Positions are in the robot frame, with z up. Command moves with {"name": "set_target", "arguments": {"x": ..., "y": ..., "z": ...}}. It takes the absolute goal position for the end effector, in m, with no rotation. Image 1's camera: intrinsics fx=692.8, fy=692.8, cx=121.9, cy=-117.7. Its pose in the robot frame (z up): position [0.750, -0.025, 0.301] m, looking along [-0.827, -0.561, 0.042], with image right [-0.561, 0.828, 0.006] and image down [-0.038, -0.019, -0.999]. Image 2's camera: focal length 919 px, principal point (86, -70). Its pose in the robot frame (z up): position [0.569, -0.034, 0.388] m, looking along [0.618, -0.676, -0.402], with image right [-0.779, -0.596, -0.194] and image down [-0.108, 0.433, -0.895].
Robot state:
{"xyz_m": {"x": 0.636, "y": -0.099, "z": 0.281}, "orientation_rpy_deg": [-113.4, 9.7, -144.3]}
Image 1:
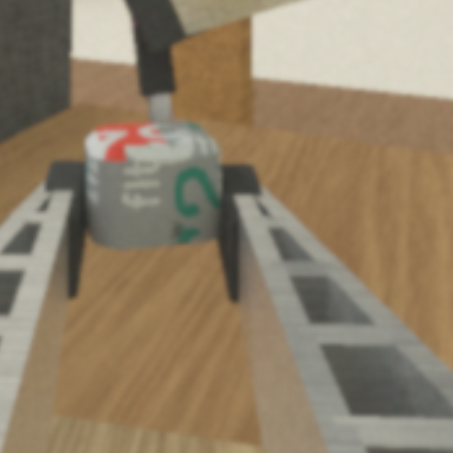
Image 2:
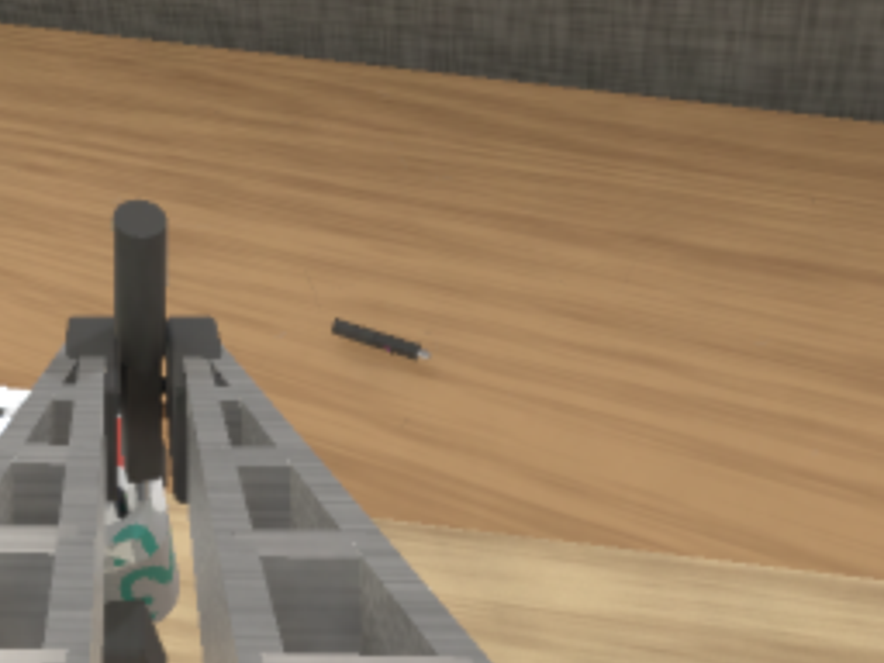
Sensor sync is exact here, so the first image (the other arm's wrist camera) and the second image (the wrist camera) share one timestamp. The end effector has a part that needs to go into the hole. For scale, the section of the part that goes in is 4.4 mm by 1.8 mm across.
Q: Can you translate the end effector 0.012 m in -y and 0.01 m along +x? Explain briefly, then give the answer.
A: Now at {"x": 0.636, "y": -0.099, "z": 0.281}
Move by {"x": 0.010, "y": -0.012, "z": 0.000}
x: 0.636 + 0.010 = 0.646
y: -0.099 - 0.012 = -0.111
z: 0.281 + 0.000 = 0.281
Final answer: {"name": "set_target", "arguments": {"x": 0.646, "y": -0.111, "z": 0.281}}
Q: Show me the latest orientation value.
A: [-113.4, 9.7, -144.3]
